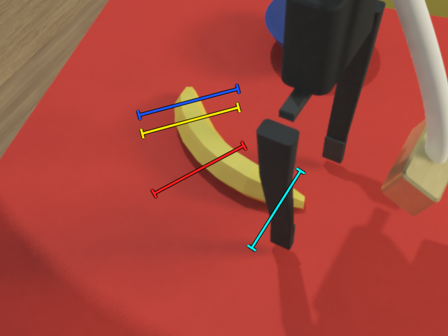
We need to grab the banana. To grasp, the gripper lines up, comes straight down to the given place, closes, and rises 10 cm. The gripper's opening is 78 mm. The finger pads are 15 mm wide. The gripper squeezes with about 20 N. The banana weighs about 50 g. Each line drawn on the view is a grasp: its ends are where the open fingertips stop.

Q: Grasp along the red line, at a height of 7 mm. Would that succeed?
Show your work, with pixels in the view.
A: Open fingertips: (154, 193) and (243, 145)
Way in: clear.
The fingers overlap it by 17 mm from their tips.
Width at the pads: 27 mm
Once gripped, the pads press on it head-on.
Weight: about 50 g
Center of mass: (219, 149), 7 mm horizontally from the middle of where it's gripped
The pads can hold that.
Answer: Yes
